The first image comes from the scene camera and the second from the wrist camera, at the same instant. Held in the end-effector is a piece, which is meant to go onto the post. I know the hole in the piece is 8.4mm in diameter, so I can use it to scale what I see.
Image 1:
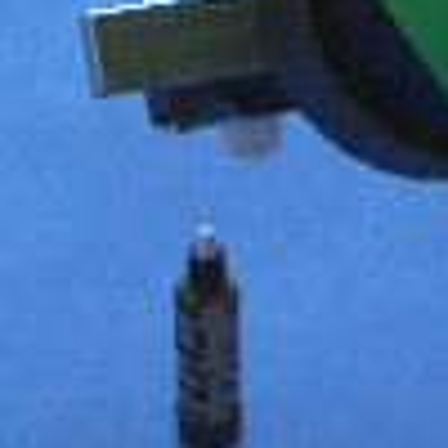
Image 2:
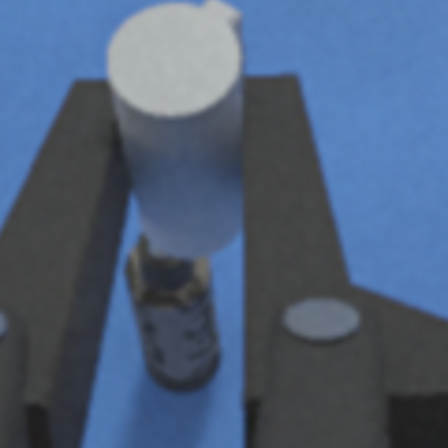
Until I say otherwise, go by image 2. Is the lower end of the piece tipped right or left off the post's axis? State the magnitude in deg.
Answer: 0 degrees
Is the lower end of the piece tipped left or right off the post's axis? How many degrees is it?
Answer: 0 degrees
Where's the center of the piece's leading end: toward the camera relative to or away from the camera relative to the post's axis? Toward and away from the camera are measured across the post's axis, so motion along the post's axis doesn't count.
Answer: Toward
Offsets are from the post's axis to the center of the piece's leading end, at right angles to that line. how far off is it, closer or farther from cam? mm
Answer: closer, 10.6 mm
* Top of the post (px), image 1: (206, 230)
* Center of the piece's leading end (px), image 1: (250, 142)
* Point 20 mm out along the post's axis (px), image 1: (205, 140)
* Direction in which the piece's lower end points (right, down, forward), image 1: [-0.02, 0.86, 0.50]
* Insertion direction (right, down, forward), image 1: [-0.02, 0.86, 0.50]
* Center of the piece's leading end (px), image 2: (192, 210)
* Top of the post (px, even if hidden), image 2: (160, 227)
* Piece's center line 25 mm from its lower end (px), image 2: (177, 86)
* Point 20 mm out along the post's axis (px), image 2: (146, 151)
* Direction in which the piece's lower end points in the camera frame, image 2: [0.02, 0.53, 0.85]
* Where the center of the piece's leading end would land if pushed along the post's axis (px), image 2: (203, 299)
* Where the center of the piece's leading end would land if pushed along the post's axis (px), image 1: (251, 254)
